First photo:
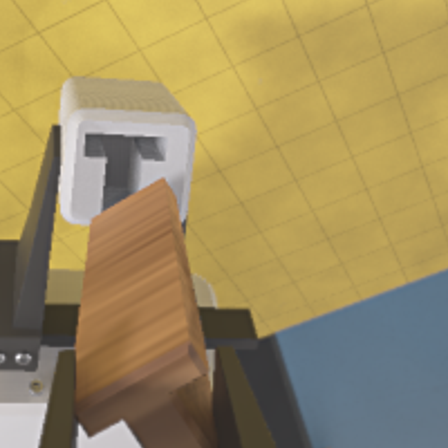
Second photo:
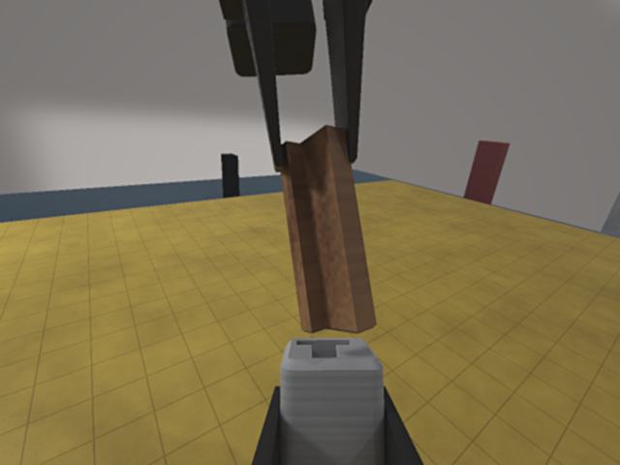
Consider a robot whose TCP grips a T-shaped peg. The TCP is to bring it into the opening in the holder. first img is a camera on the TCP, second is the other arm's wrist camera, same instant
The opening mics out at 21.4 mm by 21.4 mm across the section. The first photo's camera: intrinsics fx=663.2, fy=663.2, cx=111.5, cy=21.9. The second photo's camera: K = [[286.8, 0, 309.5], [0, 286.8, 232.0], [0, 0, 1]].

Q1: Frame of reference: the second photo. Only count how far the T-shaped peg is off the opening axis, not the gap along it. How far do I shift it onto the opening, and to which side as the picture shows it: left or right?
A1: 7.1 mm to the left
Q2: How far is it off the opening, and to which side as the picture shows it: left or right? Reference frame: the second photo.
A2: 7.1 mm to the right
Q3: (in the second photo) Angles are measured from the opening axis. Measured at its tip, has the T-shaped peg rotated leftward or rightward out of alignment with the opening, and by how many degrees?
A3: Rightward, 8°
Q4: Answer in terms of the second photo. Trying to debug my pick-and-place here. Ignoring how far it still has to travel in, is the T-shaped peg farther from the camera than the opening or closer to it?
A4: Closer
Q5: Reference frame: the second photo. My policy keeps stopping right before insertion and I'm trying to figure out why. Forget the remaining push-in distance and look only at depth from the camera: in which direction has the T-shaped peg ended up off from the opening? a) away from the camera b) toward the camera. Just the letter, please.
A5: b
